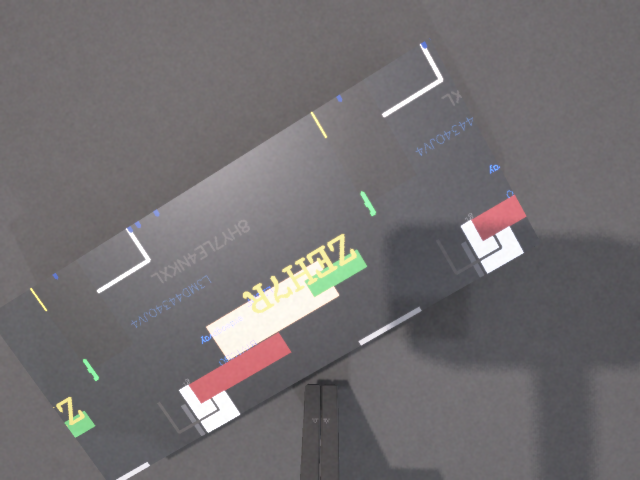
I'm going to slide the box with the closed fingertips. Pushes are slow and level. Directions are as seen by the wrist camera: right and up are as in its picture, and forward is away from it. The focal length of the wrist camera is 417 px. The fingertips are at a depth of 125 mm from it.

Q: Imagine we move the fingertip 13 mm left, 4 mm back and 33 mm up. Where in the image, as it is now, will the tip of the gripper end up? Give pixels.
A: (277, 290)

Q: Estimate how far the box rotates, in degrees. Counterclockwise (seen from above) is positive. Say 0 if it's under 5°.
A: 0
